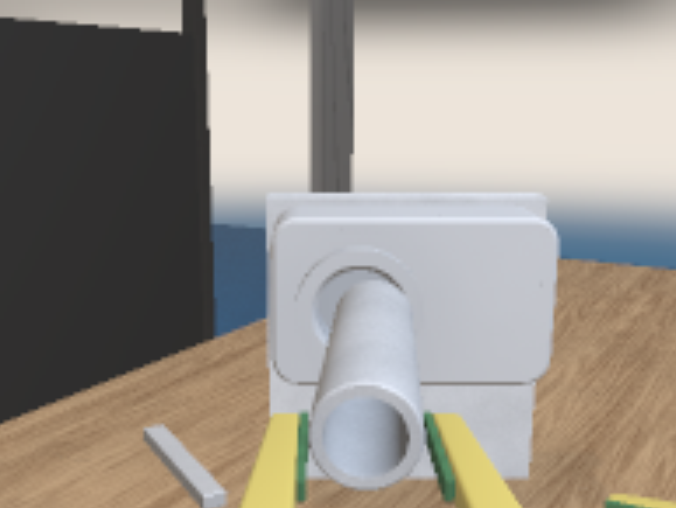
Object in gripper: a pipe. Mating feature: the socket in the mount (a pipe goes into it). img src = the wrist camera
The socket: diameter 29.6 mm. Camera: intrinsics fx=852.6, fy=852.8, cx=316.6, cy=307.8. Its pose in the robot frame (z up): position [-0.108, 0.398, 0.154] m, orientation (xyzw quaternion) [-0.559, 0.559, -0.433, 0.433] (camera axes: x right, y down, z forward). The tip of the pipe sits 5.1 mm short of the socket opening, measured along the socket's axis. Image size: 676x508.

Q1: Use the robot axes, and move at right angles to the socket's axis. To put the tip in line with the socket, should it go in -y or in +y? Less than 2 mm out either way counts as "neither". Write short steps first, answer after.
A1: Move right ≈ -4.3 mm, along [0.00, -0.98, 0.22]
Move away from the camera ≈ -1.4 mm, along [0.00, -0.22, -0.98]
y: -4.3 × -0.98 + -1.4 × -0.22 = 4.5 mm
Answer: +y
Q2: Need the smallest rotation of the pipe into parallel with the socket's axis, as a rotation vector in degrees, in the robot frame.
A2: [0, 0, 5]
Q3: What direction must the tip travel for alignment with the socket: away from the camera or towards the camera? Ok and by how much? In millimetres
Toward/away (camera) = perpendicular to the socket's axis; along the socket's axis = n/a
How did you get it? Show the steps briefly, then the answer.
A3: Tip at (373, 318), socket at (359, 313)
Gap along the axis ≈ 5.1 mm
Pushed straight in, it lands at (372, 314)
Its miss has a component of 4.0 px away from the camera
Scale that way ≈ 2.8 px/mm
Offset = 4.0 / 2.8 = 1.4 mm
Answer: 1.4 mm towards
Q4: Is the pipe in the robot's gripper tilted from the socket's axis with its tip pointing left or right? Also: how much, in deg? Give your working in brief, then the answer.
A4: Tip at (373, 318)
50 mm back along its center line: (370, 364)
If it were straight, that would be at (385, 364)
The difference has a component of 14.1 px left
At about 3.54 px/mm, that's 14.1 / 3.54 = 4.0 mm
Its tail end leans asin(4.0 / 50) = 5° that way, so its tip points right
Answer: 5° right
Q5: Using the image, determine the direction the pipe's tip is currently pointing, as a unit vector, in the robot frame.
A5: [1.00, -0.08, 0.00]
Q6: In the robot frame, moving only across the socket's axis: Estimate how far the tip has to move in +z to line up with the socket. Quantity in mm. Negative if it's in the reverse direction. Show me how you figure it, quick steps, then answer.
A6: Move right ≈ -4.3 mm, along [0.00, -0.98, 0.22]
Move away from the camera ≈ -1.4 mm, along [0.00, -0.22, -0.98]
z: -4.3 × 0.22 + -1.4 × -0.98 = 0.4 mm
Answer: 0.4
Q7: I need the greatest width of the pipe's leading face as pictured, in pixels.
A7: 78
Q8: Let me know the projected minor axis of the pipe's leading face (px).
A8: 74
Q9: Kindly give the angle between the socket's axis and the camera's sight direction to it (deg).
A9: 15
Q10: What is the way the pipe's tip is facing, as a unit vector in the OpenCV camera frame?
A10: [0.08, -0.25, 0.97]
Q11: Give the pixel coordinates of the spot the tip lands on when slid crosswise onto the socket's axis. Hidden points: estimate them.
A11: (360, 317)
